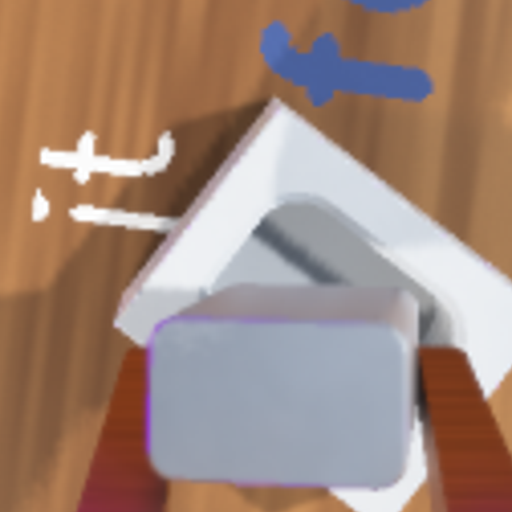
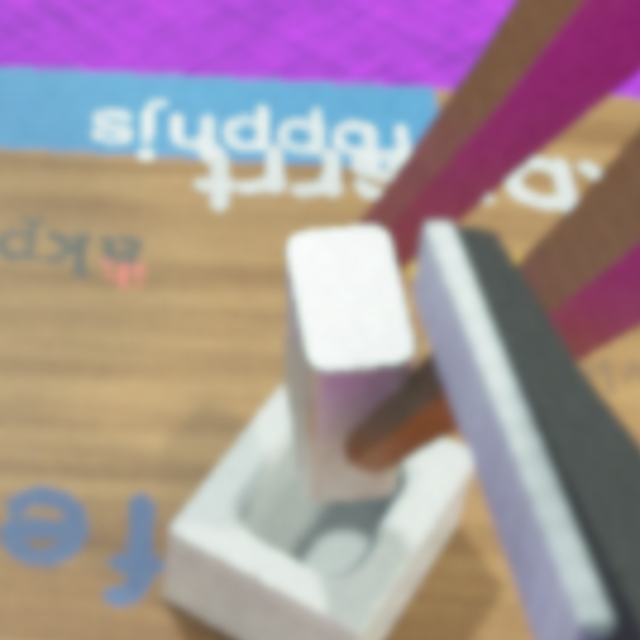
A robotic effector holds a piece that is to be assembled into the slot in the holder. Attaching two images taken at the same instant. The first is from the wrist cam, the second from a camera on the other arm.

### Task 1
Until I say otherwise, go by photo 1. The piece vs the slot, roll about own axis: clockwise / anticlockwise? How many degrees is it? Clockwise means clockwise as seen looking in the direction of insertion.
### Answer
anticlockwise, 38°

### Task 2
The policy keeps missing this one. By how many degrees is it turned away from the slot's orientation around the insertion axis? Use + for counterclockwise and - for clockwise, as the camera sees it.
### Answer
38°

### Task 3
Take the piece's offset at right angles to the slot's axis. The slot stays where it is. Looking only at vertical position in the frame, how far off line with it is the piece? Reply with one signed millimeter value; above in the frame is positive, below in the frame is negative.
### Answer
+0.9 mm

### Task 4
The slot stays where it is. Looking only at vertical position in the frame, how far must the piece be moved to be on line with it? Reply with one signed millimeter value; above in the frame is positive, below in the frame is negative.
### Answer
-0.9 mm

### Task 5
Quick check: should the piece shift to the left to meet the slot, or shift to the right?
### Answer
It should shift to the right.

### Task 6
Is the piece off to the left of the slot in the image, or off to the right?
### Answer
It's off to the left.

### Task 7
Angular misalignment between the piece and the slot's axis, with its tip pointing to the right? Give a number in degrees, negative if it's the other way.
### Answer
9

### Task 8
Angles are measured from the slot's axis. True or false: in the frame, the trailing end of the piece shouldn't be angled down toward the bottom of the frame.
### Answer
False

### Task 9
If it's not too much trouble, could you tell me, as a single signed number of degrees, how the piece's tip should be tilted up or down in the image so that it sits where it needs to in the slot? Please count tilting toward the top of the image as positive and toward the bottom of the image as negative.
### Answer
+7°
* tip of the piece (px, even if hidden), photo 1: [316, 349]
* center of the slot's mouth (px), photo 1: [332, 321]
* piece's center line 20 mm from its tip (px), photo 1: [299, 371]
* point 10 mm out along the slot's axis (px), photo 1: [337, 338]
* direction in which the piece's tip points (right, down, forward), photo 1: [0.16, 0.09, 0.98]
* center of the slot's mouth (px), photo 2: [326, 489]
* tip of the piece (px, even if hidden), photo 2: [338, 435]
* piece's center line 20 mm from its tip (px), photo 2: [343, 371]
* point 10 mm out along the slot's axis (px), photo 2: [333, 454]
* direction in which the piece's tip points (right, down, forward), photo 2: [0.14, 0.58, 0.80]
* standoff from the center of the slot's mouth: 19.2 mm
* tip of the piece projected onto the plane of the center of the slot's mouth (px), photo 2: [324, 505]
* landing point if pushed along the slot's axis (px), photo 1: [307, 314]

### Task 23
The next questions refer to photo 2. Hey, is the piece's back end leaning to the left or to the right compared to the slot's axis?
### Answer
left

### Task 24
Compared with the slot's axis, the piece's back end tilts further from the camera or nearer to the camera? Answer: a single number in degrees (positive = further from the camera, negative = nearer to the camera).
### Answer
-11

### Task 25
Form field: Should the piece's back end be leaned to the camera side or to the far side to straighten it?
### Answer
The back end should be leaned 11° to the far side.

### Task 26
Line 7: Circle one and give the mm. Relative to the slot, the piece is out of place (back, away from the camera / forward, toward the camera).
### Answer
Forward, toward the camera, 3.5 mm

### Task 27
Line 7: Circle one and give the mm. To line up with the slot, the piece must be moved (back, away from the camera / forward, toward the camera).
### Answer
Back, away from the camera, 3.5 mm
